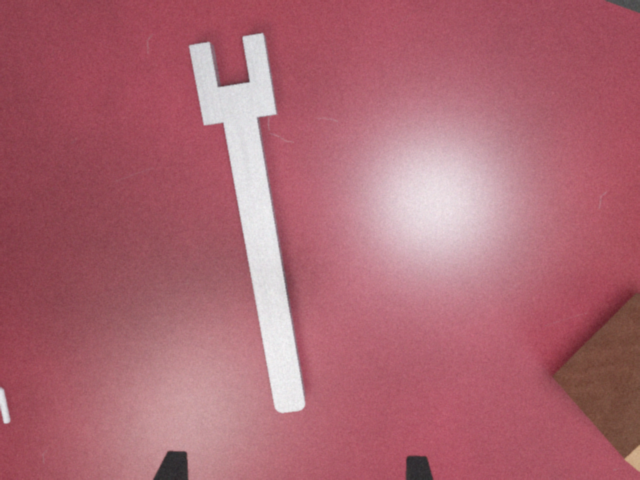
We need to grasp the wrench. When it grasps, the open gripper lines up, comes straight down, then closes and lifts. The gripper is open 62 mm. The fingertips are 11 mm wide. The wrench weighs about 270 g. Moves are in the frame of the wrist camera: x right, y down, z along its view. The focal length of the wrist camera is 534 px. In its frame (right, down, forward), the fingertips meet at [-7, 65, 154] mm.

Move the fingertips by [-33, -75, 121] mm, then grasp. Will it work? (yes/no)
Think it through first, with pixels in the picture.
Open fingertips: [182, 220] and [302, 221]
Their height above the table: 5 mm
Way in: clear.
The fingers overlap it by 4 mm from their tips.
Width at the pads: 16 mm
Once gripped, the pads press on it about 5° from head-on.
Weight: about 270 g
Center of mass: [259, 219], 1 mm horizontally from the middle of where it's gripped
The pads can hold that.
Answer: yes
